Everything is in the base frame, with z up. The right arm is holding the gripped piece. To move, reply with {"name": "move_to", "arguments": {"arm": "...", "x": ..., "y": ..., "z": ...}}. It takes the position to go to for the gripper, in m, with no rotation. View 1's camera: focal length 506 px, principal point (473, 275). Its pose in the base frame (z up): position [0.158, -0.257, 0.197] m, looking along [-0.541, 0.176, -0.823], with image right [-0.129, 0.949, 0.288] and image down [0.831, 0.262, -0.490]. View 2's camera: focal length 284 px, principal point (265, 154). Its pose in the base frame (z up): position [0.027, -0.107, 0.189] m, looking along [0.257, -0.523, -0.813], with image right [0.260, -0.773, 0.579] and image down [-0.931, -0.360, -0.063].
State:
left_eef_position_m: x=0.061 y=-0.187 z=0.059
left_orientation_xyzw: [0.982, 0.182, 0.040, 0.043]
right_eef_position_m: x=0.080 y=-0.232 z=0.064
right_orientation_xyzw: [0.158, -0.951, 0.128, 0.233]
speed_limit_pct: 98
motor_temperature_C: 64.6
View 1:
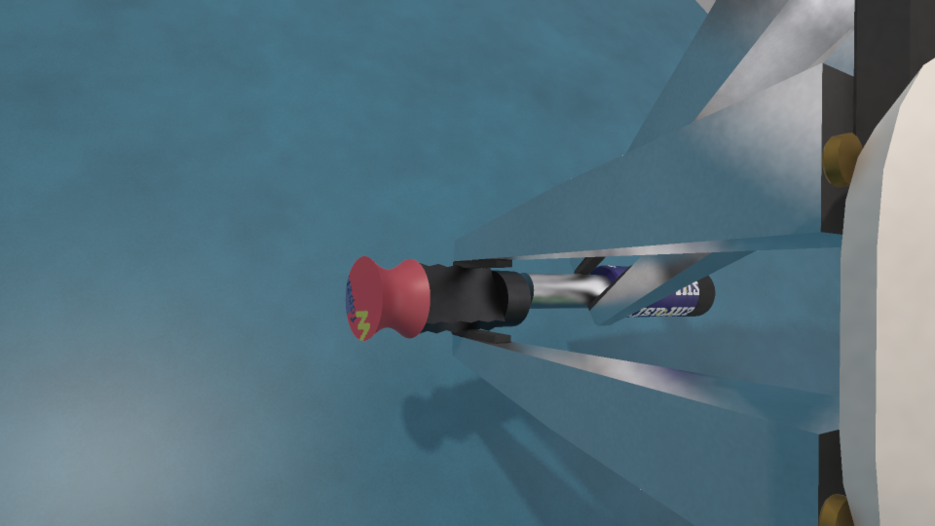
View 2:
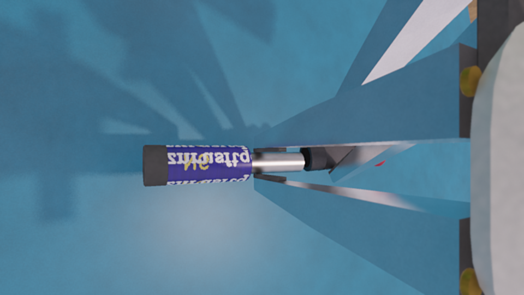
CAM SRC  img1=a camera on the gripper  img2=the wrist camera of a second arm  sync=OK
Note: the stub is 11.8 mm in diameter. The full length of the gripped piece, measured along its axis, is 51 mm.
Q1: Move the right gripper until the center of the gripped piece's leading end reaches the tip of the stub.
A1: {"name": "move_to", "arguments": {"arm": "right", "x": 0.076, "y": -0.228, "z": 0.063}}
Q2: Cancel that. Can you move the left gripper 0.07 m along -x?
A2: {"name": "move_to", "arguments": {"arm": "left", "x": -0.009, "y": -0.187, "z": 0.059}}
